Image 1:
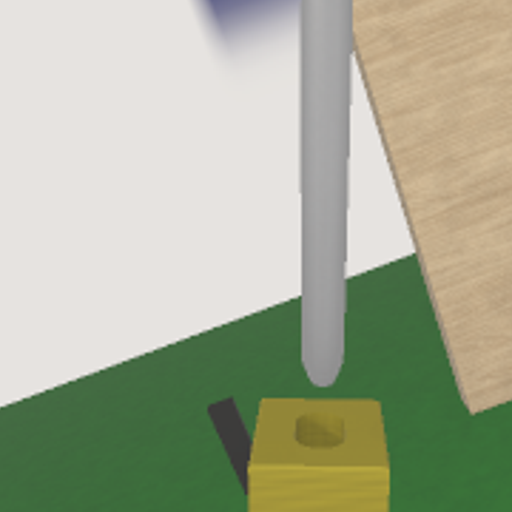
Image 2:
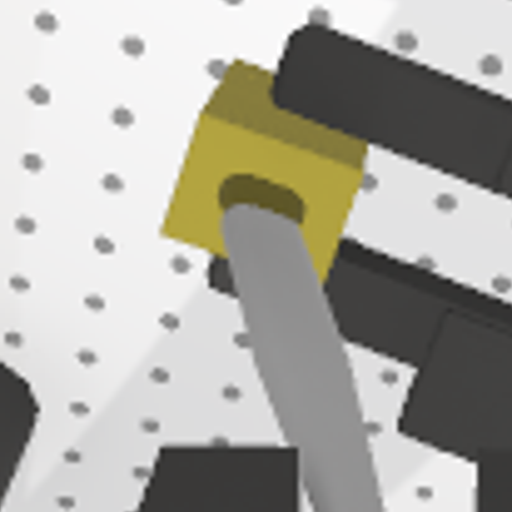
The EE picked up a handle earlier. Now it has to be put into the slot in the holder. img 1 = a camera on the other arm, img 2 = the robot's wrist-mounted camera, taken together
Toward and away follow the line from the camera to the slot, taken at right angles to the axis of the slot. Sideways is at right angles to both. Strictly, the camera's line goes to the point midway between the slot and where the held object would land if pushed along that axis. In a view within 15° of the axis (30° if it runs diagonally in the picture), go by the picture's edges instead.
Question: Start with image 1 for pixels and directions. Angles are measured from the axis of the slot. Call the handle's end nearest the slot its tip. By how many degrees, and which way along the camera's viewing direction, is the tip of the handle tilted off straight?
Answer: 12° away from the camera
